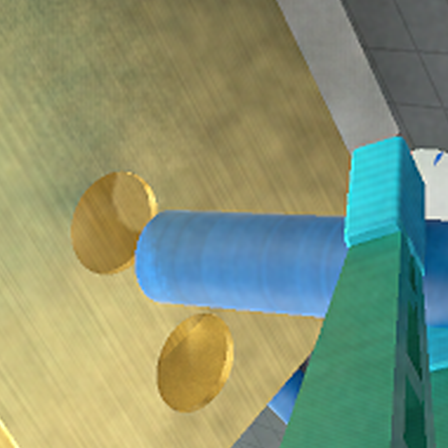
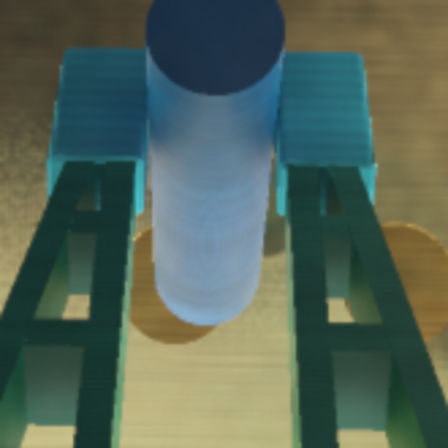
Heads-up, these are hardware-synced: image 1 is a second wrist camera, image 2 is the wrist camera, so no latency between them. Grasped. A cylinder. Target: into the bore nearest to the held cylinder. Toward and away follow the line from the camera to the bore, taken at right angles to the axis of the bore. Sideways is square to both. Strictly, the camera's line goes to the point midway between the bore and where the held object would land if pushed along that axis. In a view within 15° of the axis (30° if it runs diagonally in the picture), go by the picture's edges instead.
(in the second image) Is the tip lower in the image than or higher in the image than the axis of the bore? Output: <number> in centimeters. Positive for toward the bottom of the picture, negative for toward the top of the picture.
0.0
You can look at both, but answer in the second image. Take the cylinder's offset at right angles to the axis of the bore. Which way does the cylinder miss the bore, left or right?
right
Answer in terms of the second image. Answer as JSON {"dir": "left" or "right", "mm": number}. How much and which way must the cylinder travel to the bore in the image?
{"dir": "left", "mm": 4}
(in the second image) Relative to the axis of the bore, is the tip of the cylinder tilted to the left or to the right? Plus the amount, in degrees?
0.5° left
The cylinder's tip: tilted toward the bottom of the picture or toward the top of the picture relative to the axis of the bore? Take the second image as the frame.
down
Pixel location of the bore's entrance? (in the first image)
(115, 222)
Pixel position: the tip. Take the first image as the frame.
(167, 255)
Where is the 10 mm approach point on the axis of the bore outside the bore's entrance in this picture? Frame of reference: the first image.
(155, 233)
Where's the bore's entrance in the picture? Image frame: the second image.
(176, 280)
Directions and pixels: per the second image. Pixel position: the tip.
(207, 270)
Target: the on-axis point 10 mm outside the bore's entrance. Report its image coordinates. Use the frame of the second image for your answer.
(174, 268)
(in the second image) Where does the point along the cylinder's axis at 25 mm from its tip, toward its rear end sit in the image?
(209, 191)
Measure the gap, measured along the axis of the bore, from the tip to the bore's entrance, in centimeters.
1.0
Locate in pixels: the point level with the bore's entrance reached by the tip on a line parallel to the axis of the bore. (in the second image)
(207, 282)
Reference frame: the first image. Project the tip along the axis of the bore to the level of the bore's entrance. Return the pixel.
(126, 243)
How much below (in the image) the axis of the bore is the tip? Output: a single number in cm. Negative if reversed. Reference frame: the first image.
0.2
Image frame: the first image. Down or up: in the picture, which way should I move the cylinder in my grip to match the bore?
up
